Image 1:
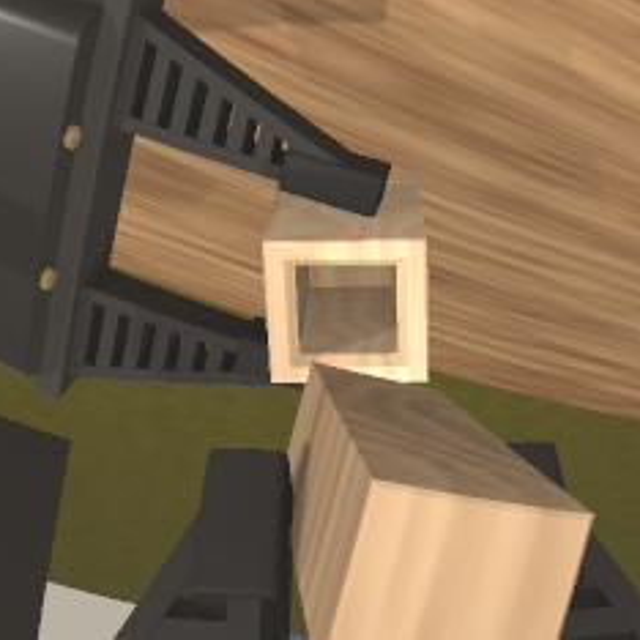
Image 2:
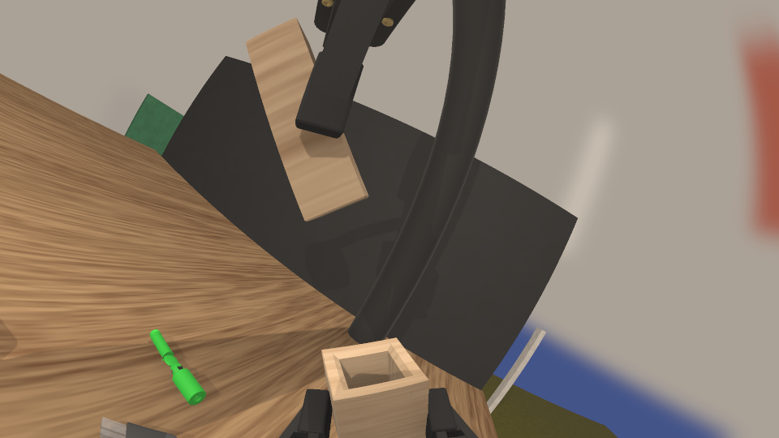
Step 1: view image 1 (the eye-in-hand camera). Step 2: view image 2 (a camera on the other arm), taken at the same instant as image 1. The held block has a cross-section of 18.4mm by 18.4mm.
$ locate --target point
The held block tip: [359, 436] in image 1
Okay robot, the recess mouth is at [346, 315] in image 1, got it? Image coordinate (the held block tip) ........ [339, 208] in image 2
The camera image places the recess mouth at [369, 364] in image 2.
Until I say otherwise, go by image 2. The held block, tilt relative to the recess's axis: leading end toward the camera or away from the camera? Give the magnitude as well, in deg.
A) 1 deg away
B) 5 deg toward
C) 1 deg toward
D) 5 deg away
B
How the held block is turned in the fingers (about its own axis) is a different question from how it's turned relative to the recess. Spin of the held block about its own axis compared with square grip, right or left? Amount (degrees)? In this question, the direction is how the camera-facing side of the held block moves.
16 deg left
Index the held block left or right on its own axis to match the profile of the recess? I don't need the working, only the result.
right
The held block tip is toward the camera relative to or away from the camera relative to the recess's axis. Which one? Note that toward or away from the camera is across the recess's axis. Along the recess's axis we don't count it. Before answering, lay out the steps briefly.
Image 2: leading end at [339, 208], recess at [369, 364]
Image 1: leading end at [359, 436], recess at [346, 315]
Let g be the gap along the axis, d the offset away from image 2's camera, and s the offset to the right in image 2
s ≈ -6.2 mm
In image 2 it looks 46.0 mm out along the axis: 0.82 g + 0.57 d + 0.02 s = 46.0
In image 1 it looks 2.4 mm across the axis (right is positive): 0.99 d - 0.11 s = 2.4
Solving: g = 55.0 mm, d = 1.7 mm
=> away
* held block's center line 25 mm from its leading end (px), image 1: [386, 482]
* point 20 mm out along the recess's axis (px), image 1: [344, 361]
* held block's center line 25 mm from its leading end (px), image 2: [311, 135]
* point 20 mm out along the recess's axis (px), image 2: [366, 315]
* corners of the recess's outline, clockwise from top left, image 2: [338, 354], [387, 346], [405, 373], [348, 385]
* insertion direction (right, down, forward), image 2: [0.03, 0.99, 0.11]
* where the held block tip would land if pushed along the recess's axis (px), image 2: [352, 363]
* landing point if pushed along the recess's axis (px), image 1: [360, 287]
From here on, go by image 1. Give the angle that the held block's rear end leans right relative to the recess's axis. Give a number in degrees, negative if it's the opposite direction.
+7
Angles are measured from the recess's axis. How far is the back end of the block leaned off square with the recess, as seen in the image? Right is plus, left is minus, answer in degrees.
7°
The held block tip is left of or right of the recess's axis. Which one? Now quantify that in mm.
2.5 mm right
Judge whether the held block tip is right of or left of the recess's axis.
right
